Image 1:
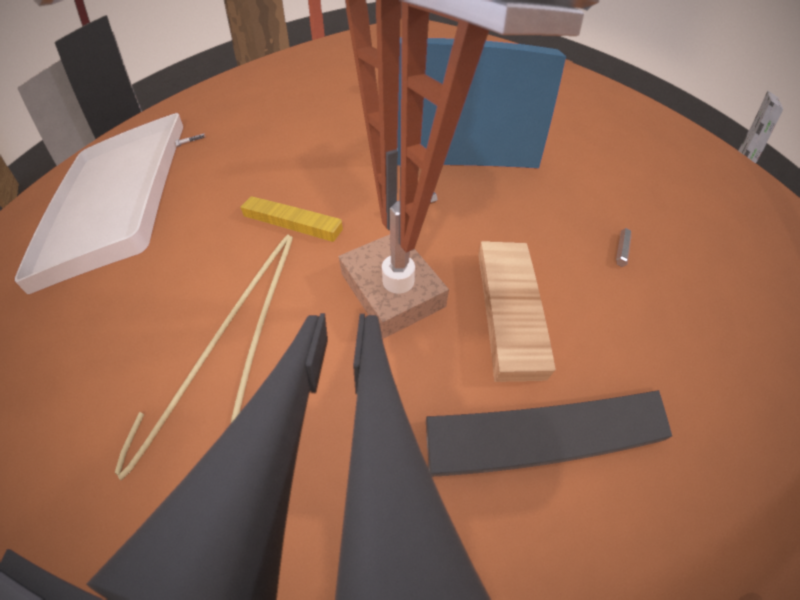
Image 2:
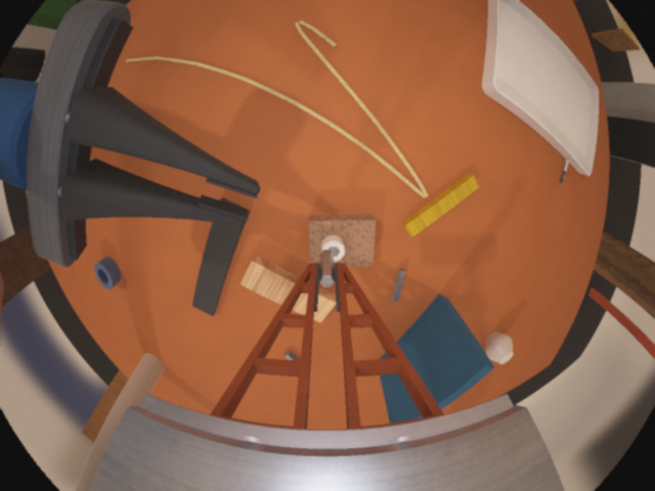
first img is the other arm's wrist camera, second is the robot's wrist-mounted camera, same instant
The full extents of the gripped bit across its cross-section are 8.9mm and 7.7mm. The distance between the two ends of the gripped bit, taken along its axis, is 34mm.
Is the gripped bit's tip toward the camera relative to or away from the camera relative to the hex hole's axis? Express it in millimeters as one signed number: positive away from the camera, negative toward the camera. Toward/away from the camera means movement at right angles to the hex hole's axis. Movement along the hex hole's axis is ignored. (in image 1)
-5.0
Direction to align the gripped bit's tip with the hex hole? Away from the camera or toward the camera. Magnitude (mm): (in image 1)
Away, 5.0 mm
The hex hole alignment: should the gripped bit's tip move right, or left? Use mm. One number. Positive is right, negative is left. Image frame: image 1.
-0.7
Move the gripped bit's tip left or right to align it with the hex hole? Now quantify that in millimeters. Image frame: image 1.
Left, 0.7 mm
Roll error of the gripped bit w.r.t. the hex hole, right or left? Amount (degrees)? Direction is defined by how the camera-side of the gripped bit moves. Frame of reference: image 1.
Left, 1°
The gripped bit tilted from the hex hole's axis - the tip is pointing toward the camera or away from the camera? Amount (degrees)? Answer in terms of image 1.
0°
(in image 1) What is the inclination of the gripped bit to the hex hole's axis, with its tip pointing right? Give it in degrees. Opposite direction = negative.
-1
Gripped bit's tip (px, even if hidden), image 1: (399,263)
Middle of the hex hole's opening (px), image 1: (398,265)
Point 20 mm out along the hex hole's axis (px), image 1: (398,236)
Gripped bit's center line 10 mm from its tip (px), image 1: (400,248)
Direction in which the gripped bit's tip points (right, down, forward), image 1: [-0.01, 0.58, 0.81]
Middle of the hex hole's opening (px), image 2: (333,251)
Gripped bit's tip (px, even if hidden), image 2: (327,254)
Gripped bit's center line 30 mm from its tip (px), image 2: (327,278)
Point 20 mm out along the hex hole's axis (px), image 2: (334,265)
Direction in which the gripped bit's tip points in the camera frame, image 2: [0.00, -0.38, 0.92]
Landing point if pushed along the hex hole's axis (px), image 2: (326,249)
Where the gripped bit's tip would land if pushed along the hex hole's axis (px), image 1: (399,273)
